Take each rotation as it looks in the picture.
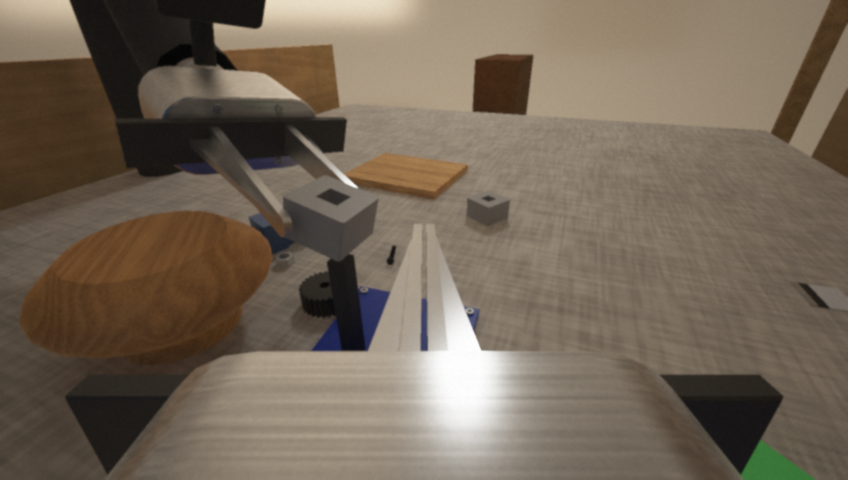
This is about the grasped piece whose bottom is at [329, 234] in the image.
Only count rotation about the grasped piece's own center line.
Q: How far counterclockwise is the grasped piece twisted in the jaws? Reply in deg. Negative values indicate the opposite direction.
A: 26
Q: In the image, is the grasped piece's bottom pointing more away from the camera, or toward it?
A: away
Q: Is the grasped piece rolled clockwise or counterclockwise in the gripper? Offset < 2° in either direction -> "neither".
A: counterclockwise
